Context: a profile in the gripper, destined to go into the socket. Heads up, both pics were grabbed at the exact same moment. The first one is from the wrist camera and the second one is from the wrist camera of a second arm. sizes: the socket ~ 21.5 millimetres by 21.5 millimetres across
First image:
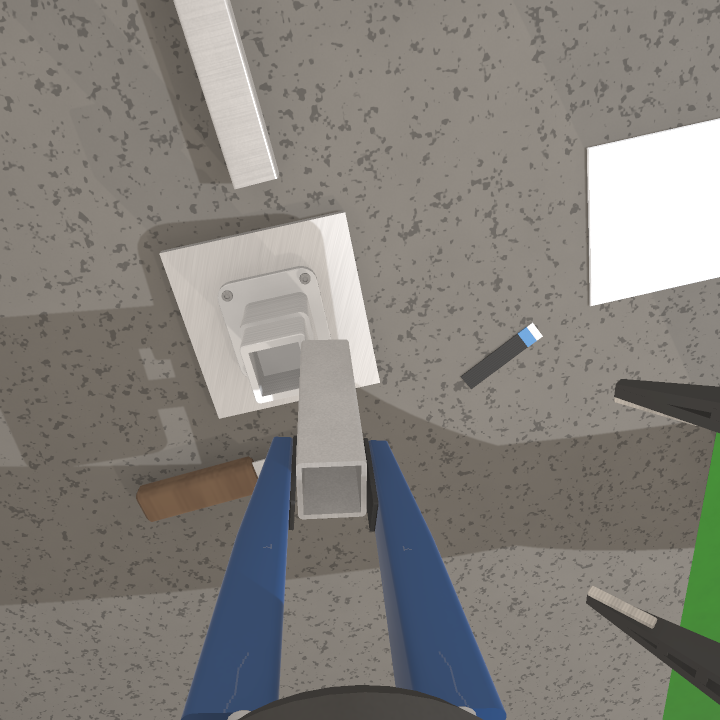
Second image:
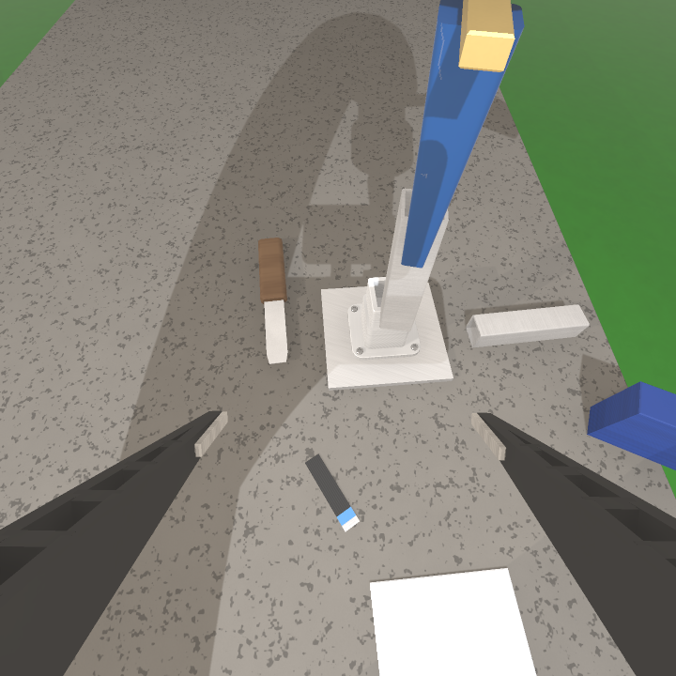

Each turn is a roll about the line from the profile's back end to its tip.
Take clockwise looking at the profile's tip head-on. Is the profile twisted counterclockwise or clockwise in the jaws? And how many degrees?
Clockwise, 5 degrees
